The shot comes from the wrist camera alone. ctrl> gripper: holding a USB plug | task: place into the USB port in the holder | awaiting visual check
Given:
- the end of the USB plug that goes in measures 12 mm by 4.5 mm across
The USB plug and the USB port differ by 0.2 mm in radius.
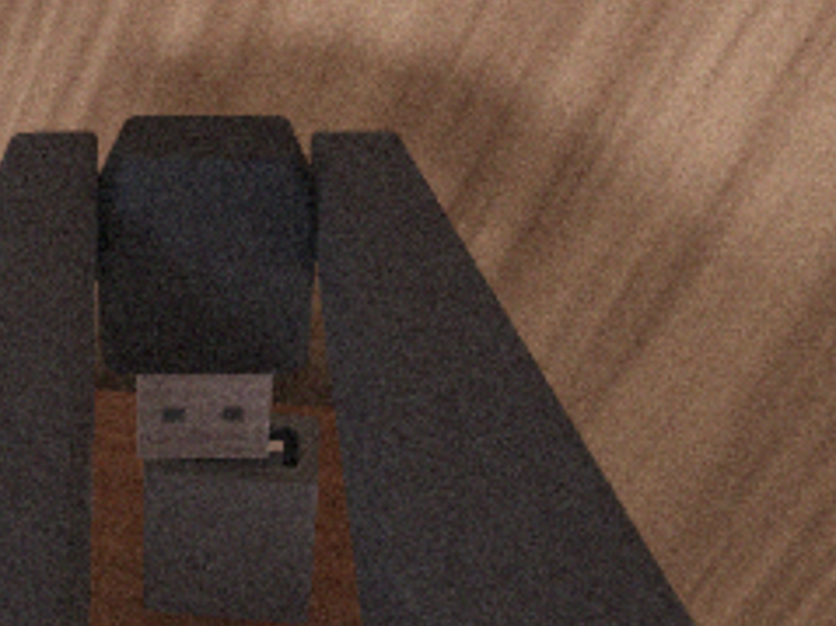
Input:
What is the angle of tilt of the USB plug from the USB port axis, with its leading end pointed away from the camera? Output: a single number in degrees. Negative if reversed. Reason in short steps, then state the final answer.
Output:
If it were straight, the USB plug would be seen about 45° from end-on
It's seen about 43° from end-on
Its rear end leans 45 - 43 = 2° toward the camera, so its leading end points away from the camera
Answer: 2
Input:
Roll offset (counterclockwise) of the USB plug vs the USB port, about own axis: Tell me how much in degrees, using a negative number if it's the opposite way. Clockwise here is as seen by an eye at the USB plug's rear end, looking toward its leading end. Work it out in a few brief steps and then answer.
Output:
Across its leading end, its midline runs from (136, 441) to (266, 440)
Matched to the USB port, that would run from (136, 435) to (266, 446)
So it's rolled about 6° counterclockwise
Answer: 6
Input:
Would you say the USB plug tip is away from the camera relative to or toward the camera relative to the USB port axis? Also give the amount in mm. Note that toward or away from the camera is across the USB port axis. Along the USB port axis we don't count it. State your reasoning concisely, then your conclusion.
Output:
Leading end at (201, 441), USB port at (232, 443)
Gap along the axis ≈ 2.8 mm
Pushed straight in, it lands at (200, 463)
Its miss has a component of 20.9 px toward the camera
Scale that way ≈ 7.96 px/mm
Offset = 20.9 / 7.96 = 2.6 mm
Answer: Toward, 2.6 mm
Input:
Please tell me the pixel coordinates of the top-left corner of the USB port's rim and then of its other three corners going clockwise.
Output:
(169, 419), (299, 429), (298, 468), (164, 457)
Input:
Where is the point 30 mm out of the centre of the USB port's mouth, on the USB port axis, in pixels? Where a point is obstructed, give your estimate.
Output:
(241, 188)
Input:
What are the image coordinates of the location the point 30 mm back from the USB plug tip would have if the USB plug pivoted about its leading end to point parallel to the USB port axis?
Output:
(207, 180)
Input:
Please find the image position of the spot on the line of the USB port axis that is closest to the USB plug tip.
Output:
(233, 421)
